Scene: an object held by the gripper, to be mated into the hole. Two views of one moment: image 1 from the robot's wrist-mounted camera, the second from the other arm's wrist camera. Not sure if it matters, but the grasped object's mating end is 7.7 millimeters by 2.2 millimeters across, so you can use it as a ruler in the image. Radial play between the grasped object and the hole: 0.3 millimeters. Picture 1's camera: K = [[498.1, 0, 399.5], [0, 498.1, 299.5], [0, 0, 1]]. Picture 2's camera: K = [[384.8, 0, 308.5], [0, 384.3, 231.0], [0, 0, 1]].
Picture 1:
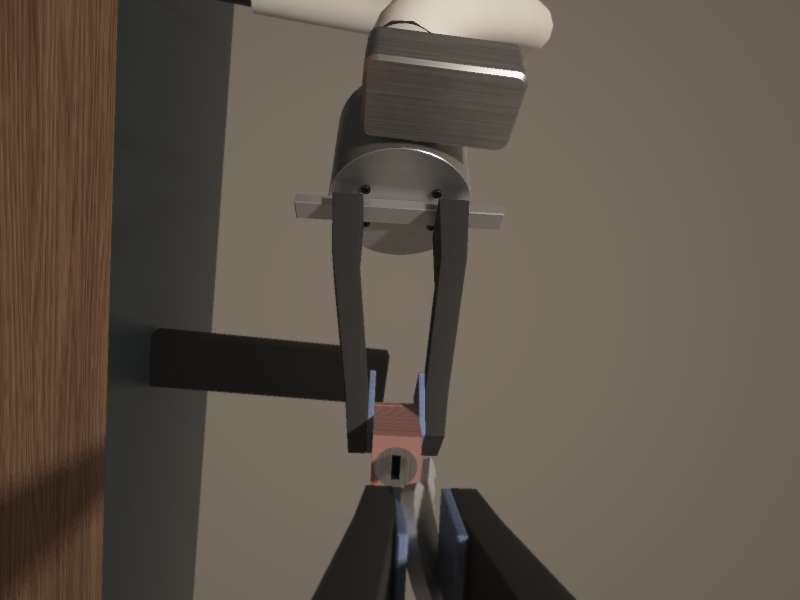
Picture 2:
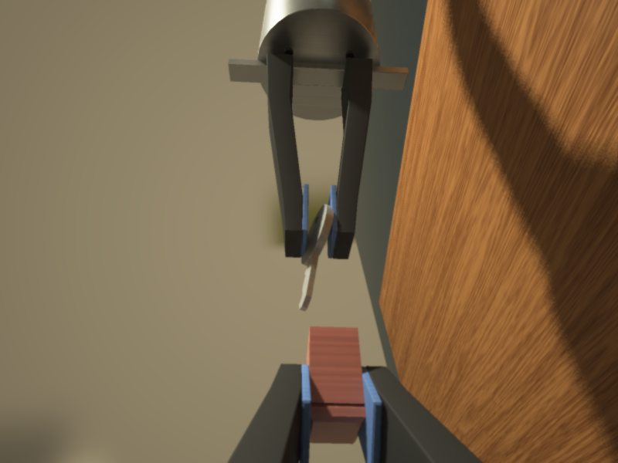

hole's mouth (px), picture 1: (395, 467)
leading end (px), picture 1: (430, 465)
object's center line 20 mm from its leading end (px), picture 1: (426, 503)
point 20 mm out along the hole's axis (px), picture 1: (397, 504)
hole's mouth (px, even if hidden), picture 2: (330, 343)
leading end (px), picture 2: (303, 308)
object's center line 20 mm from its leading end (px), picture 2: (311, 264)
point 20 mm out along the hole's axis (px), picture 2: (329, 294)
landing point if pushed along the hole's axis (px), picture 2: (303, 332)
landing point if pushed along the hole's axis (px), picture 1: (427, 450)

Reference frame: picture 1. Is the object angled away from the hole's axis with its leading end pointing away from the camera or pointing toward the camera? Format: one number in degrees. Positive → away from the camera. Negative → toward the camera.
1.4

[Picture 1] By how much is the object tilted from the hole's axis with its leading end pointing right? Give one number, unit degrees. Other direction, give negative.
7.9

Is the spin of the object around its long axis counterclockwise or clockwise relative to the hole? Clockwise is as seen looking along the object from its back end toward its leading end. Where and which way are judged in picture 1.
counterclockwise

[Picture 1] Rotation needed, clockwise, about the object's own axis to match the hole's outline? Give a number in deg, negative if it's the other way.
19.0

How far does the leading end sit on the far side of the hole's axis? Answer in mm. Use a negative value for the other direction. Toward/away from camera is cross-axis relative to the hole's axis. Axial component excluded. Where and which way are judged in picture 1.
-4.5

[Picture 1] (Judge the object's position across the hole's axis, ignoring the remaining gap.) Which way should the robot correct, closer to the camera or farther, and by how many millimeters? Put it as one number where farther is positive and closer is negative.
+4.5 mm

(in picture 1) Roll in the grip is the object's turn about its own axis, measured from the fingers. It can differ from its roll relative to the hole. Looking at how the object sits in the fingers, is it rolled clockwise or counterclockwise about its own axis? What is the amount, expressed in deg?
counterclockwise, 19.0°

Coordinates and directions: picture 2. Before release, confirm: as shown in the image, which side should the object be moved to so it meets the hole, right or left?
Right

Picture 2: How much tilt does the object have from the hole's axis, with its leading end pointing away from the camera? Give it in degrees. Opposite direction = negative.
-0.5
